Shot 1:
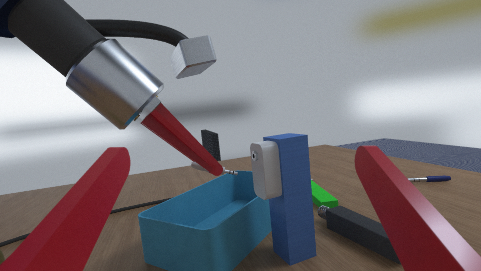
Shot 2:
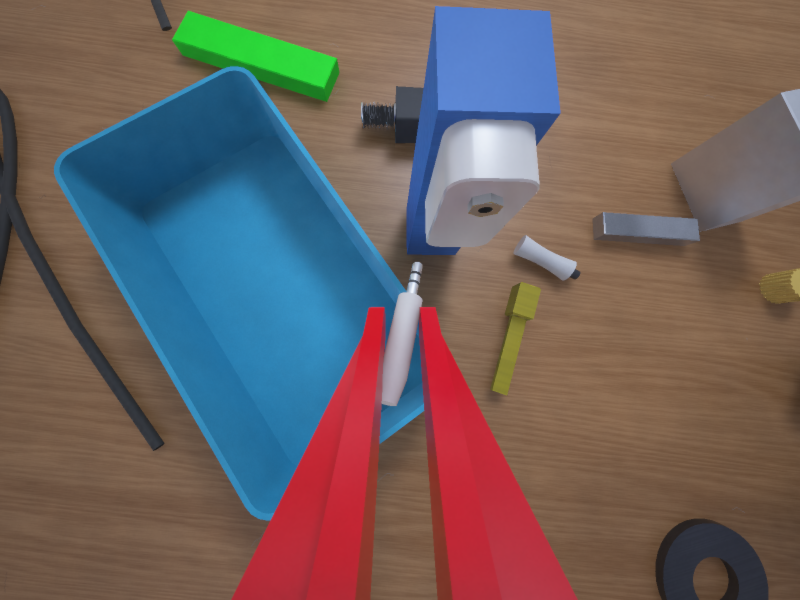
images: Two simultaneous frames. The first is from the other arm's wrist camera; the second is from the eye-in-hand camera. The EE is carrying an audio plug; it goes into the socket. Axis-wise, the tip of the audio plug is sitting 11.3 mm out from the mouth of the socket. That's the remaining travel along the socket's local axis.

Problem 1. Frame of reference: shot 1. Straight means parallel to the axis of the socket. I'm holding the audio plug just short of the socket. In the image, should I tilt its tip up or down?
Up
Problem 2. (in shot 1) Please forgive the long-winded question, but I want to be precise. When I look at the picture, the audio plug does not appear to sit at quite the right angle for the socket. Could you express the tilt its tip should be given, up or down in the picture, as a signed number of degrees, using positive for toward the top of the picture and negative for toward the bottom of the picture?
+22°
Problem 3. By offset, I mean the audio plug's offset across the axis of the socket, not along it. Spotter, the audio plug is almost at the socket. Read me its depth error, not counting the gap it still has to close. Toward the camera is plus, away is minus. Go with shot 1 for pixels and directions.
-21.8 mm
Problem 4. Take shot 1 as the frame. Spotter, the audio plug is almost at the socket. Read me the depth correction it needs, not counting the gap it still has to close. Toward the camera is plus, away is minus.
+21.8 mm
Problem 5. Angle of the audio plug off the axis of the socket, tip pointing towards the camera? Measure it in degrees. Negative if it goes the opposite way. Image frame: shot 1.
9
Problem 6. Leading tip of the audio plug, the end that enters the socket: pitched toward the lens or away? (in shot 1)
Toward the lens
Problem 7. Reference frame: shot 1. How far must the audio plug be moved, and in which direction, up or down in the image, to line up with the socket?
13.9 mm up
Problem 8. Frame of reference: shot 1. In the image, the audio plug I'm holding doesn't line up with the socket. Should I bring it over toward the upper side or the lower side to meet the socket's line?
upper
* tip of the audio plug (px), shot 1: [237, 173]
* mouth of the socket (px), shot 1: [253, 156]
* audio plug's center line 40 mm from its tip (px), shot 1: [198, 165]
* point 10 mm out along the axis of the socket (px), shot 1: [244, 157]
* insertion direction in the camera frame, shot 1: [0.91, -0.13, 0.38]
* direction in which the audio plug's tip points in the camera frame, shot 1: [0.96, 0.22, 0.18]
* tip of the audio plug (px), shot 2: [417, 264]
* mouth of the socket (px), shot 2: [485, 209]
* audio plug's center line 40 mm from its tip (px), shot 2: [392, 378]
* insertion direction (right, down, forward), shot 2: [0.00, -0.99, 0.17]
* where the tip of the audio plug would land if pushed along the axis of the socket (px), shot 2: [417, 232]
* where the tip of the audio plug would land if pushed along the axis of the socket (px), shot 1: [247, 171]
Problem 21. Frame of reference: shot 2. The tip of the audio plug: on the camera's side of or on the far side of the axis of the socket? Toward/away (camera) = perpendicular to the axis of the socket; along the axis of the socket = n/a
far side
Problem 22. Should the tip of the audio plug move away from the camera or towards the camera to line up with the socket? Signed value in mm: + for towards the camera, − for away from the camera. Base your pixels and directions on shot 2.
14.4
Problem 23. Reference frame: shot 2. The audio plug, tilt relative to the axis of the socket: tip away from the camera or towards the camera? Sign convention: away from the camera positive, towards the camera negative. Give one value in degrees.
22
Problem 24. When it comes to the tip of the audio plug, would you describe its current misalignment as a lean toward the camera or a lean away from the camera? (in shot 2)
Away
